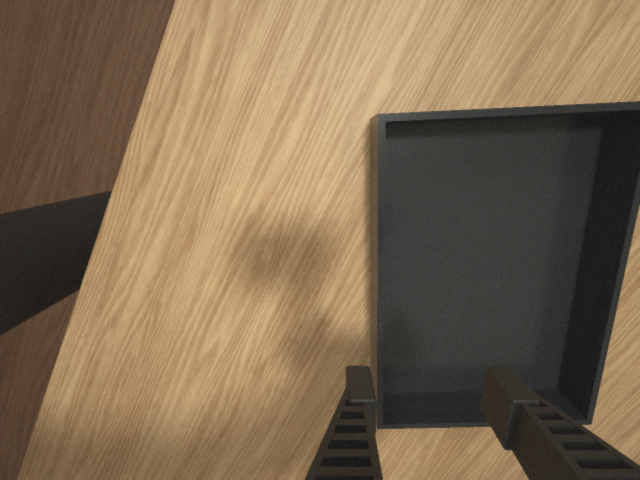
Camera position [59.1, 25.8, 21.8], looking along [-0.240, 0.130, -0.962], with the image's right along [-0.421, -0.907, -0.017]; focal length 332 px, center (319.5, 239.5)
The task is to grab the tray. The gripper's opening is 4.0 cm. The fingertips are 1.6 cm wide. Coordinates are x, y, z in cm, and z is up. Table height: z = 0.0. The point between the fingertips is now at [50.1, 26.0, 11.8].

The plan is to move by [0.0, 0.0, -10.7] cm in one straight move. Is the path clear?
Yes

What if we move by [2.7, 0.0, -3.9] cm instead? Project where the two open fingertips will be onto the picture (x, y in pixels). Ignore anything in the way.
[334, 280] and [424, 280]
